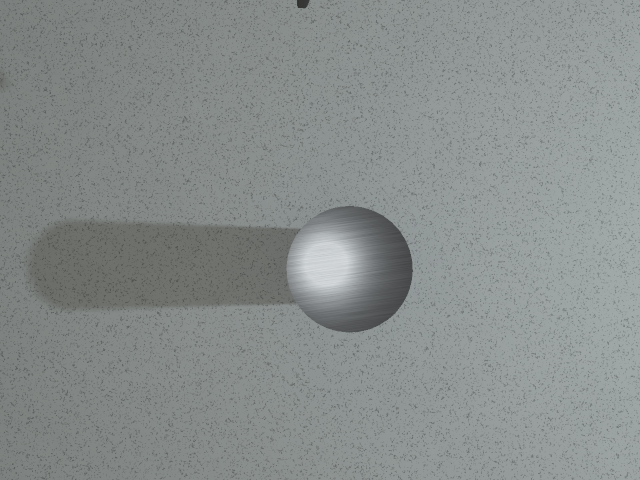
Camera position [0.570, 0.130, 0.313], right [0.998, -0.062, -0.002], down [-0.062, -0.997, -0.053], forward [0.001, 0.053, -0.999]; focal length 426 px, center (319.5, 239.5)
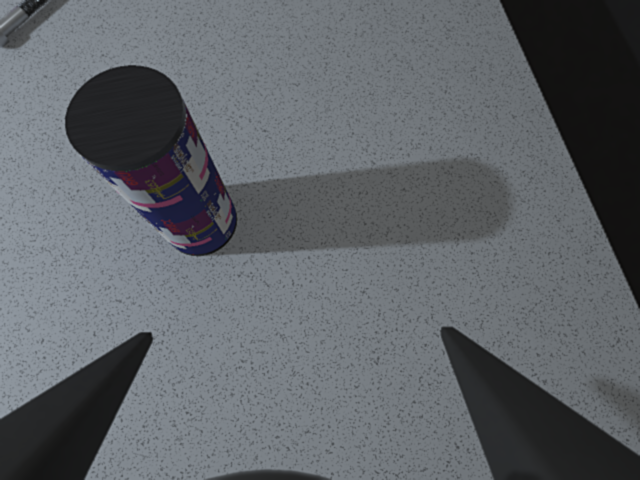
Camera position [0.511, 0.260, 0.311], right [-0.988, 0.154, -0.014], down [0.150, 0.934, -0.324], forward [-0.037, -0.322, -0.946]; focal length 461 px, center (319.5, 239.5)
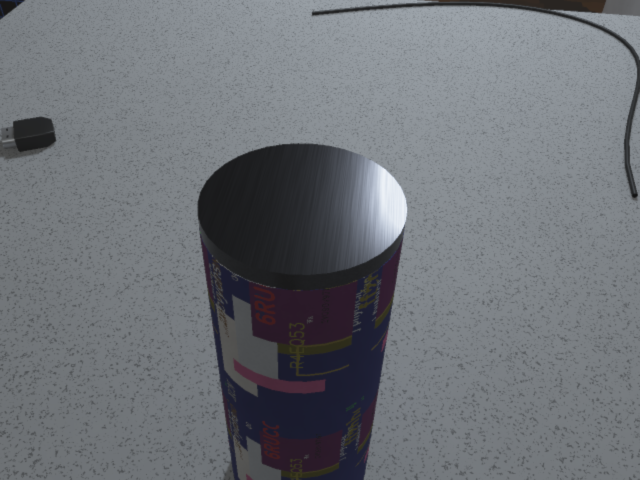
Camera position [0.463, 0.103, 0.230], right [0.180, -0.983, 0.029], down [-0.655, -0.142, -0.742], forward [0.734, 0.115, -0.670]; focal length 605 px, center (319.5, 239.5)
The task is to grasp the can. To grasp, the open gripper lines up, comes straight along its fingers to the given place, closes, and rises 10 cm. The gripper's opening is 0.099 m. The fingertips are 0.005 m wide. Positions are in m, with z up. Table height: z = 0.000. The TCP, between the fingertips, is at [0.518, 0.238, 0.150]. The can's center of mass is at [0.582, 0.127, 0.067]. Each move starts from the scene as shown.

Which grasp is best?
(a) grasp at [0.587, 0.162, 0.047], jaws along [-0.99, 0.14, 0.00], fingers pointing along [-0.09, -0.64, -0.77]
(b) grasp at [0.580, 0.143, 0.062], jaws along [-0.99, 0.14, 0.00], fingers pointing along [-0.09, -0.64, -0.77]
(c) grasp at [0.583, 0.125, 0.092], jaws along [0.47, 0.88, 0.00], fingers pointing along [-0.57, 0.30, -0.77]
(c)

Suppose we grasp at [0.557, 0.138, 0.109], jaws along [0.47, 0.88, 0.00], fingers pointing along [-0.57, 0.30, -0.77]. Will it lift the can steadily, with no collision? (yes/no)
yes

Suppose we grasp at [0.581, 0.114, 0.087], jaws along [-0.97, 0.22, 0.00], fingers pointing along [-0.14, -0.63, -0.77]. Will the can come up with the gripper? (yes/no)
yes

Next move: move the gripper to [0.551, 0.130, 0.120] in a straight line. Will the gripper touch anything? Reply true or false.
true

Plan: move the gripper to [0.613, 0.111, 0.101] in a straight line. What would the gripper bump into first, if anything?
The can

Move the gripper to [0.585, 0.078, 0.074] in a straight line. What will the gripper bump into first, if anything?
The can
